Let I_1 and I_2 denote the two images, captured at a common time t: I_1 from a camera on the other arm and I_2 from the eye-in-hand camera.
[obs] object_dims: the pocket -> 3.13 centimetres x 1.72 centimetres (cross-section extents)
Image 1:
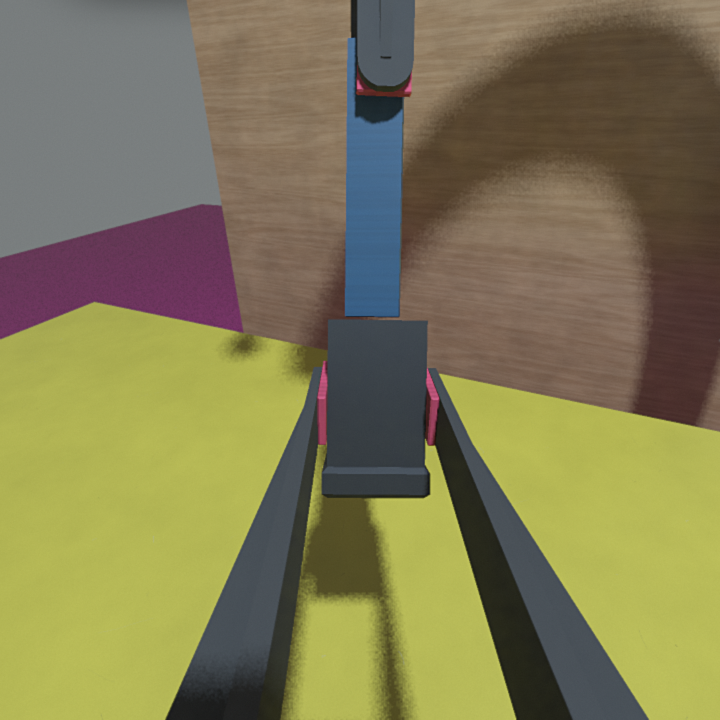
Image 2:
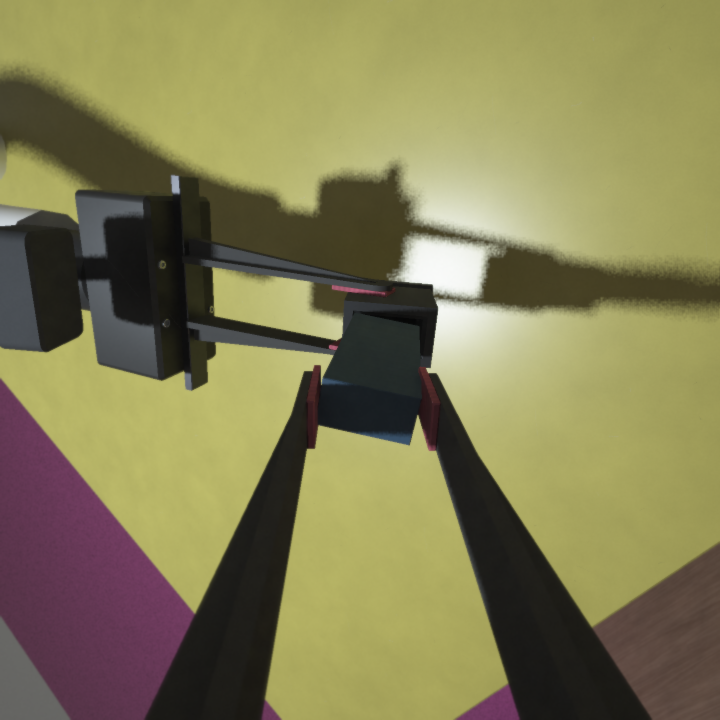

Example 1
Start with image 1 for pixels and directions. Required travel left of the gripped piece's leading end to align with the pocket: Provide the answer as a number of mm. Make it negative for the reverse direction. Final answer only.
+0.1
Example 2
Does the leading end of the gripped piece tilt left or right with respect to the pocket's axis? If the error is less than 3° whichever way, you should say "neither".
neither
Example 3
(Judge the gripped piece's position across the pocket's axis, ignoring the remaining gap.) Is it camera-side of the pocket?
Yes.
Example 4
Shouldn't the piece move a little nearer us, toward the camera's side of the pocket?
No
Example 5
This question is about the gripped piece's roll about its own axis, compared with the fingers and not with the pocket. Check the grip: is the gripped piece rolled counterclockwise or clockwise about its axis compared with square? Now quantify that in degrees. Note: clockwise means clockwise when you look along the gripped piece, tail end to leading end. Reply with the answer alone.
9° clockwise
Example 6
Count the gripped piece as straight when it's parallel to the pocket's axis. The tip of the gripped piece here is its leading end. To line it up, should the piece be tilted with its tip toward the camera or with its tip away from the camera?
Tilt it 3° with its tip toward the camera.
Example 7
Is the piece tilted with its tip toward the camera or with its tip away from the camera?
It's tilted 3° with its tip away from the camera.
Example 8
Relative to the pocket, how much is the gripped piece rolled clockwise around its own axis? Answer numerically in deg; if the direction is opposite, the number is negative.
+7
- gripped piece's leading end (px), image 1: [374, 317]
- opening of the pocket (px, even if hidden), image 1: [374, 322]
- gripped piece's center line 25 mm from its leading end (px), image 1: [376, 242]
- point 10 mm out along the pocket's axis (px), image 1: [374, 293]
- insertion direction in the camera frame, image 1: [-0.01, 1.00, 0.05]
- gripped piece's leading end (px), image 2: [383, 335]
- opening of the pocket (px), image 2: [388, 335]
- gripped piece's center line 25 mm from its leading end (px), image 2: [379, 352]
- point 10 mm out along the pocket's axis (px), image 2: [388, 341]
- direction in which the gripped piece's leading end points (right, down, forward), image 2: [0.11, -0.34, 0.93]
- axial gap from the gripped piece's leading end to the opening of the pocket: 1.8 mm
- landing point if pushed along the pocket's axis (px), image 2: [383, 334]
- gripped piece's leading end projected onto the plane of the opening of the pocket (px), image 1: [374, 322]
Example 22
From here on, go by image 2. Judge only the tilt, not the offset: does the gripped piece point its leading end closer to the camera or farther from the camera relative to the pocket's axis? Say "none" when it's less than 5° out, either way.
none
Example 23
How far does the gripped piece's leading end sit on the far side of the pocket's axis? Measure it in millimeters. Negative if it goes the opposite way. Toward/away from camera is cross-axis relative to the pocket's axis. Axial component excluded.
-0.2
